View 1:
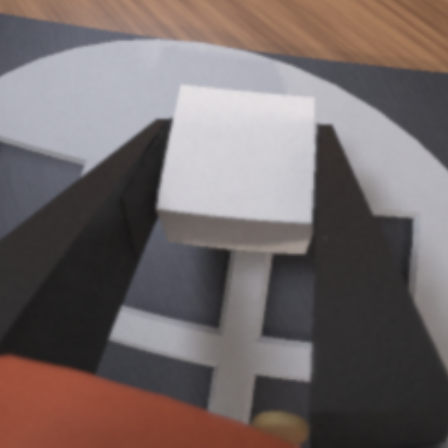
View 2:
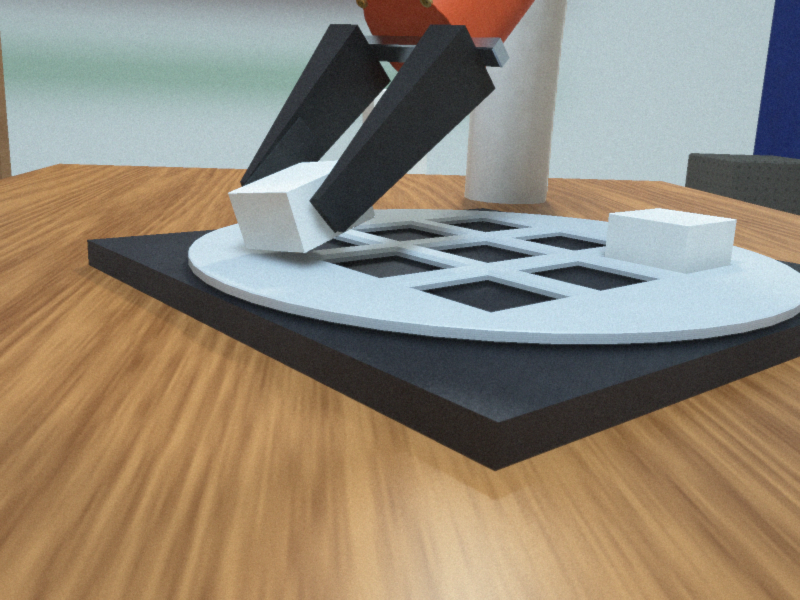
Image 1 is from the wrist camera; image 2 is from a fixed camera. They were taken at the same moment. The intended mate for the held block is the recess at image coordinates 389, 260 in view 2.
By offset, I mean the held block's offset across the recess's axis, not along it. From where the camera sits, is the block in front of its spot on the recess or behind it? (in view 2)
behind

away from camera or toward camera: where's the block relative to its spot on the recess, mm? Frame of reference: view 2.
away from camera, 5 mm

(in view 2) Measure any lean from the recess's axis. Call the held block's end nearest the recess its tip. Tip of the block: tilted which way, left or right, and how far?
16.6° to the right

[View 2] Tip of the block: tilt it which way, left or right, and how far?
16.6° to the left

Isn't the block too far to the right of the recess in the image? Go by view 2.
No

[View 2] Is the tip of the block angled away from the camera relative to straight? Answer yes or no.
yes
